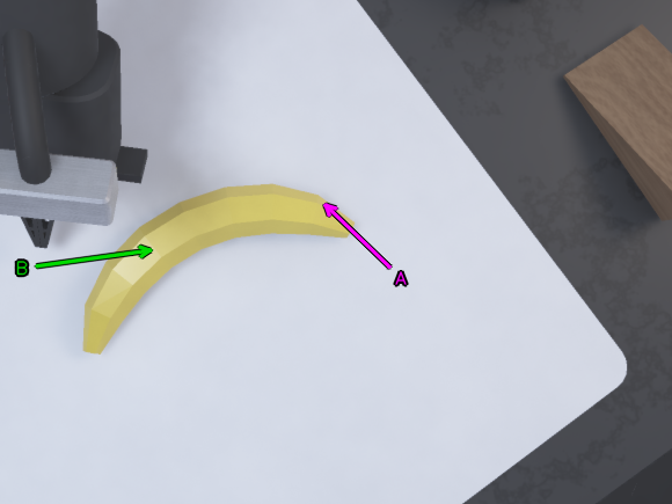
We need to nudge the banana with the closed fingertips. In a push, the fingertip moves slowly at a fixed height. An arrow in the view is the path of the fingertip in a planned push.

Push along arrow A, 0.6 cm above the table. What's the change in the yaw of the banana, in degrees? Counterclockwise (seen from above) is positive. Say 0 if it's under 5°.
11
